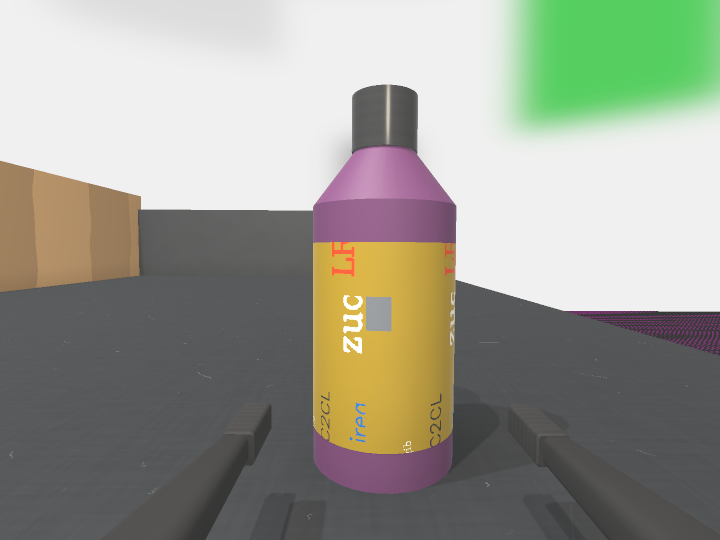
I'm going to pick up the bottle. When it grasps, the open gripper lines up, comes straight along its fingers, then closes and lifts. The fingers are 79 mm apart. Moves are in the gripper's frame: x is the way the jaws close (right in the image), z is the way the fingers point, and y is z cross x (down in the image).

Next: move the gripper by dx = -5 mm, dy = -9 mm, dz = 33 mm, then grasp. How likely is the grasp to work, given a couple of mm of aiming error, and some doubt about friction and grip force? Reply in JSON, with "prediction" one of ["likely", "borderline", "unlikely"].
{"prediction": "borderline"}

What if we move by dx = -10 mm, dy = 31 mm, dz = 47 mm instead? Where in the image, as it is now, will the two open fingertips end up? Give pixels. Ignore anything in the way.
[272, 439] and [444, 440]

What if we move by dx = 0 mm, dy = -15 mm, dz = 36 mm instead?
[290, 346] and [476, 347]

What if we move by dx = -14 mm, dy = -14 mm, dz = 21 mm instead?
[247, 358] and [451, 359]

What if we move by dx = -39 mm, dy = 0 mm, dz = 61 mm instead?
[221, 363] and [382, 364]
